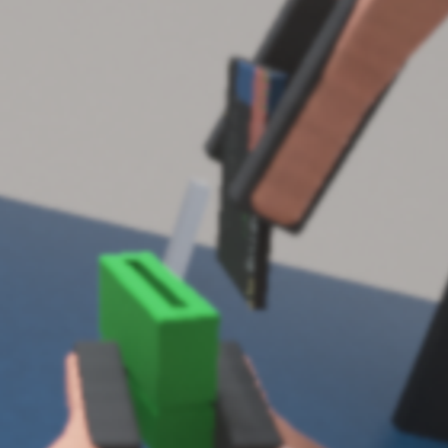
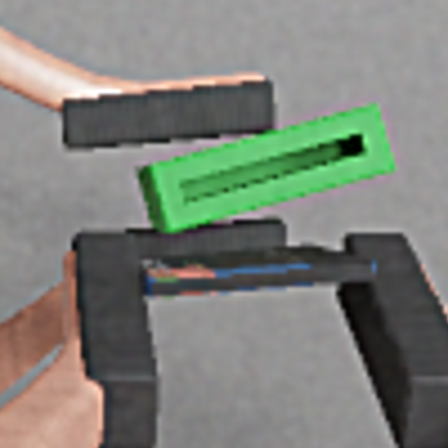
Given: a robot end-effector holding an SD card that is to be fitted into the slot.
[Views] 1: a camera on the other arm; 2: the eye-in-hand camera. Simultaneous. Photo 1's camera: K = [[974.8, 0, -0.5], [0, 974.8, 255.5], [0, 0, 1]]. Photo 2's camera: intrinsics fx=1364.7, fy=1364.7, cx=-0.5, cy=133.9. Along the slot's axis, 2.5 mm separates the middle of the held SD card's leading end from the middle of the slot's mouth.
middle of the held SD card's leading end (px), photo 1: (238, 282)
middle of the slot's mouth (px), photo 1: (154, 282)
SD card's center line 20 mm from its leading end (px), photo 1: (248, 150)
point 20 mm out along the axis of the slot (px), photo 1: (157, 157)
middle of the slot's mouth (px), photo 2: (272, 168)
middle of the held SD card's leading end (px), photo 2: (219, 259)
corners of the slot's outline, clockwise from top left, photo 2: (178, 182), (361, 132), (367, 153), (184, 203)
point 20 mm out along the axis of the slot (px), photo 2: (304, 164)
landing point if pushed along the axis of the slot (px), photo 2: (216, 259)
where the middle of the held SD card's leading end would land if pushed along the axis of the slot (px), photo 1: (237, 298)
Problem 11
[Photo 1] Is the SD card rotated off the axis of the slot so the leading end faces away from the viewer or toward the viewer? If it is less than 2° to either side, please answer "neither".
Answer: neither
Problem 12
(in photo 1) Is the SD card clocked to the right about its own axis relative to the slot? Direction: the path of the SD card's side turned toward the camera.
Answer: no
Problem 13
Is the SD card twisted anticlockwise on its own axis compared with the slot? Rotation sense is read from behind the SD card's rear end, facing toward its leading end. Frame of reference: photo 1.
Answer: no
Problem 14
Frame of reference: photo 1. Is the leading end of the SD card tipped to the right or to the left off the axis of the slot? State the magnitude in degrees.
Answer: 1° left
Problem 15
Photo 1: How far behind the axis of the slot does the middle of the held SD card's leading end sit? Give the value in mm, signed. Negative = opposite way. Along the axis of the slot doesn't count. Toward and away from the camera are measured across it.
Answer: -6.1
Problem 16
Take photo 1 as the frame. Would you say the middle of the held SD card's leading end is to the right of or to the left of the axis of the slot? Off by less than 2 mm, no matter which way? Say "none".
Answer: right
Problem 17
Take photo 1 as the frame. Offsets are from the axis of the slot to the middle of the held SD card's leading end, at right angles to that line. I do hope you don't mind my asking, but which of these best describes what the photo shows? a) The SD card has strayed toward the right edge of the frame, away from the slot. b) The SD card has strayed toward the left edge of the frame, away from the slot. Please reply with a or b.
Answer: a
